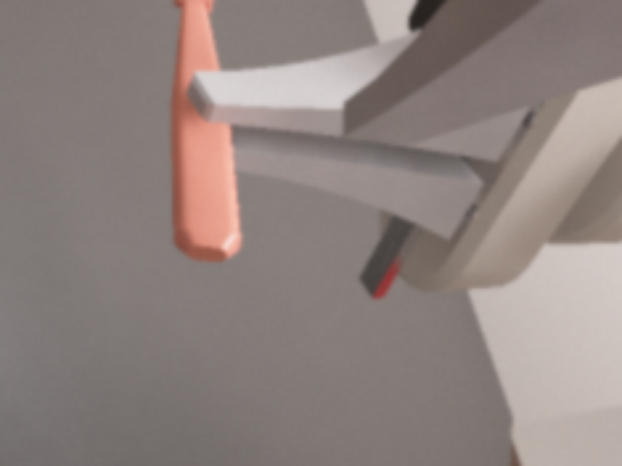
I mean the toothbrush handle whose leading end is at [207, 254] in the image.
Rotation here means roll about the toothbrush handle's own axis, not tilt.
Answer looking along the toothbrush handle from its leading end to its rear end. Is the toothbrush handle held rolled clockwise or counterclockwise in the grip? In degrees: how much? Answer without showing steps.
Counterclockwise, 6°

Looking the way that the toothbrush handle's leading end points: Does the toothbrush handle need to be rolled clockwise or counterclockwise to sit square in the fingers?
Counterclockwise
